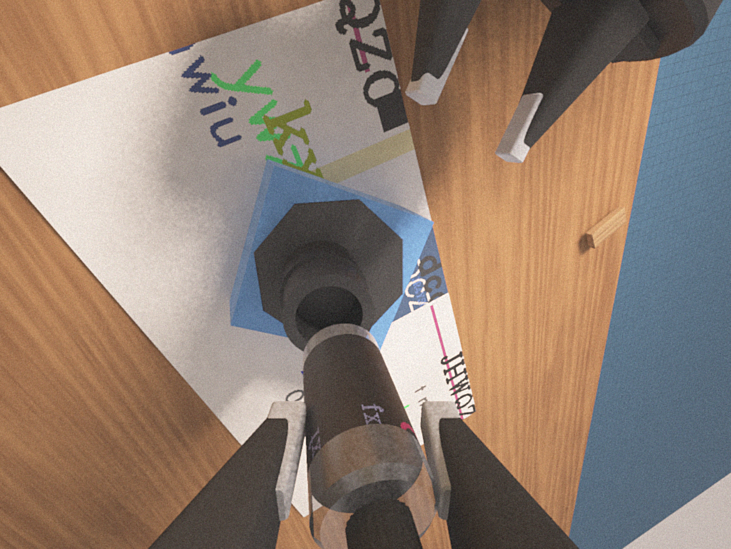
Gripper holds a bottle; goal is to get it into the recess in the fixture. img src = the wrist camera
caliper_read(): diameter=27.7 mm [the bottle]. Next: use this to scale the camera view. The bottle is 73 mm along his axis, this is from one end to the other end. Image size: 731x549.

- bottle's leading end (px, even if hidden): (340, 354)
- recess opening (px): (329, 317)
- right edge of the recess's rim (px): (362, 309)
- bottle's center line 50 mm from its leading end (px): (368, 475)
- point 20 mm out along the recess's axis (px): (334, 340)
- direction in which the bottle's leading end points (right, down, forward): [-0.19, -0.34, 0.92]
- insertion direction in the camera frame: [-0.19, -0.35, 0.92]
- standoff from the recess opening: 31 mm
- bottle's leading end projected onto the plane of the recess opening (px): (331, 315)
